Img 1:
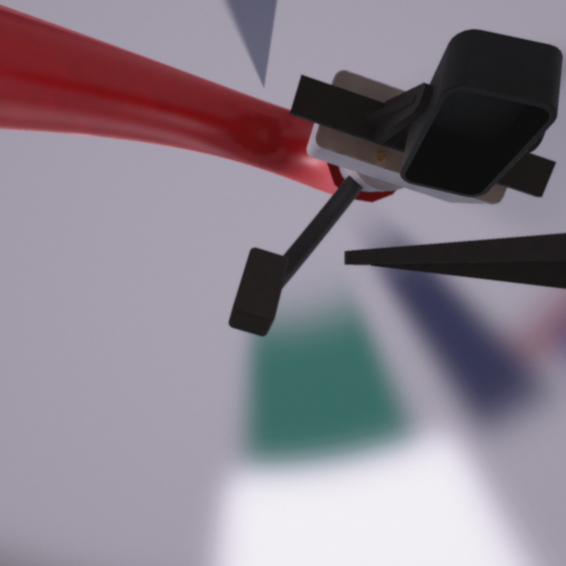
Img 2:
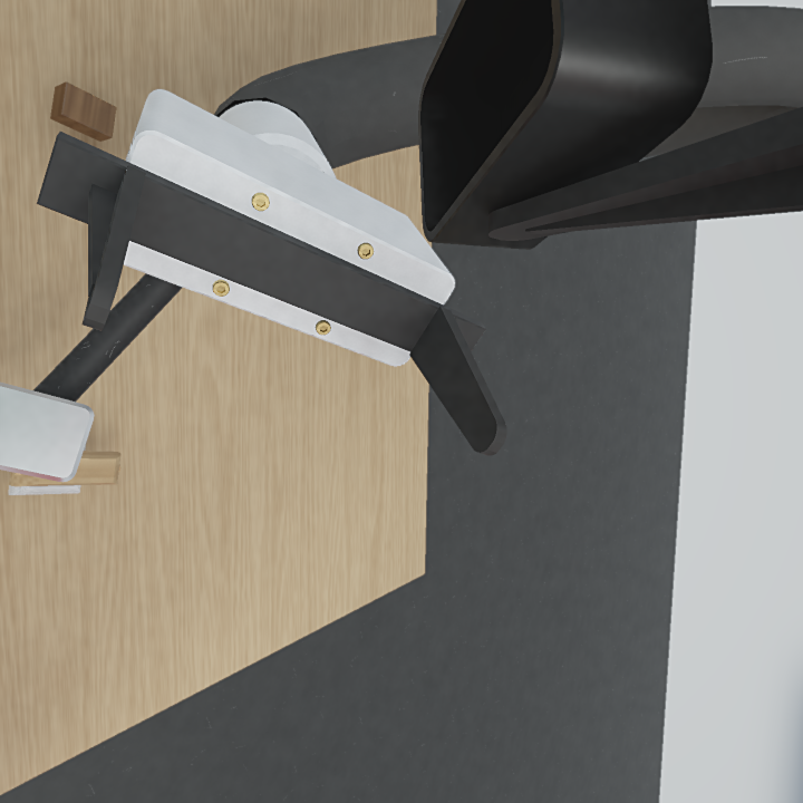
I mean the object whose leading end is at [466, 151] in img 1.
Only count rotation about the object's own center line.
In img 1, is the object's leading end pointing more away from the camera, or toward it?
toward
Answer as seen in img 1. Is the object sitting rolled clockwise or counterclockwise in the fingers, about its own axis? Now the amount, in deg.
counterclockwise, 8 degrees
